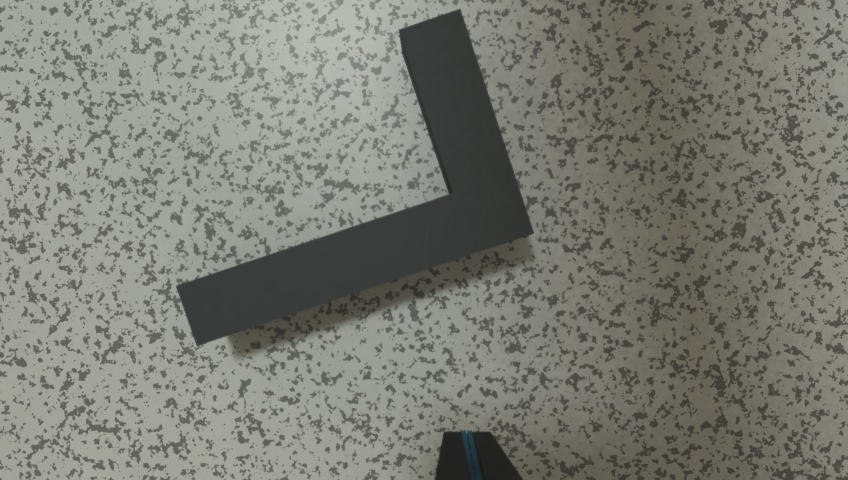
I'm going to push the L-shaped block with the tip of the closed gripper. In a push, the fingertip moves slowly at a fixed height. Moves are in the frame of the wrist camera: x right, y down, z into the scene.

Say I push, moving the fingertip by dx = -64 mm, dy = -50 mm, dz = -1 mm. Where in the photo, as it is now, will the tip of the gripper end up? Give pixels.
(221, 259)

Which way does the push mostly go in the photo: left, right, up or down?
left

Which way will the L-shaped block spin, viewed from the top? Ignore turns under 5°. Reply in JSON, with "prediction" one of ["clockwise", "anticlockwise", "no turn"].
{"prediction": "clockwise"}

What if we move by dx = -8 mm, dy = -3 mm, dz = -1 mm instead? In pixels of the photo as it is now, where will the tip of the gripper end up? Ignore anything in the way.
(435, 440)
